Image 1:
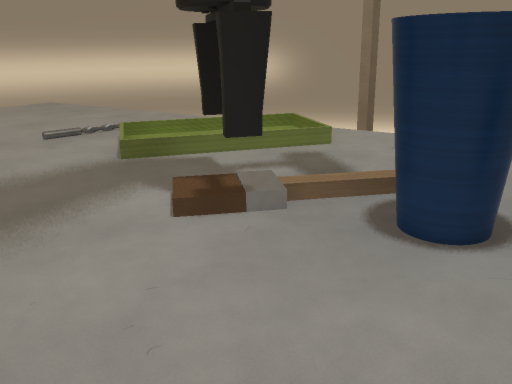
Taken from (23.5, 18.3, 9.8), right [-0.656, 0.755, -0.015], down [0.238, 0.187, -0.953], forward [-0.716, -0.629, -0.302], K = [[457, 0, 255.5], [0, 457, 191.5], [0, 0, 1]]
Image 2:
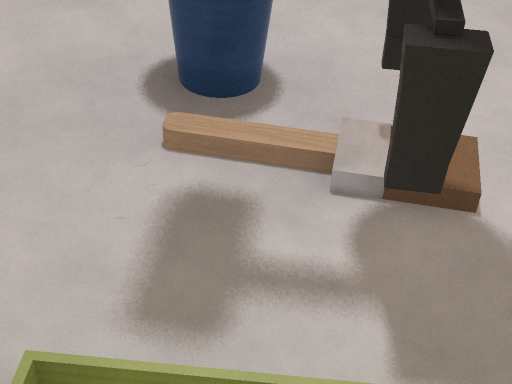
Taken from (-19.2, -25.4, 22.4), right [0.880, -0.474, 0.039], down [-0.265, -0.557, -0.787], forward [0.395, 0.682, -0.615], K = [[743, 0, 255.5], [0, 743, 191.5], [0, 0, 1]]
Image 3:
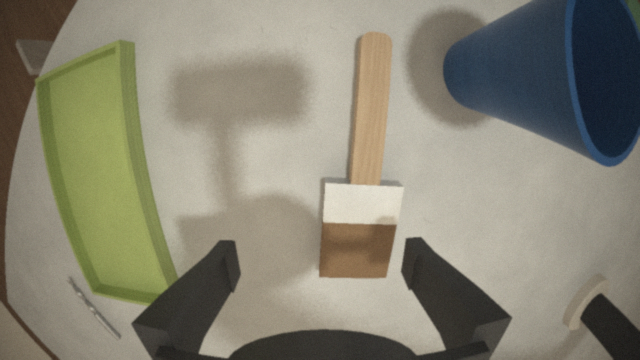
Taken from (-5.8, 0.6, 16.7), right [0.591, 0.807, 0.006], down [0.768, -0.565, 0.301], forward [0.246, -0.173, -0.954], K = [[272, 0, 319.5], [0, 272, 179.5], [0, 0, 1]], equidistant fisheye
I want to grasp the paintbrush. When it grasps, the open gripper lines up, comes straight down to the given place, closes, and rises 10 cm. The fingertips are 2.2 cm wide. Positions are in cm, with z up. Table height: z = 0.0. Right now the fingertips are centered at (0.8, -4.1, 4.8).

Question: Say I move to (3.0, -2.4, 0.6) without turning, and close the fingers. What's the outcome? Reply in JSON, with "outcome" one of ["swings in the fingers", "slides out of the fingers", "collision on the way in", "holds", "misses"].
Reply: {"outcome": "holds"}

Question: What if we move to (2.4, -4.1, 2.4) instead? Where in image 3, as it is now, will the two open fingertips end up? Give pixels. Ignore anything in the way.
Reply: (264, 254) and (404, 251)

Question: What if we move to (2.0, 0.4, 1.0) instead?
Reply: (319, 202) and (450, 199)
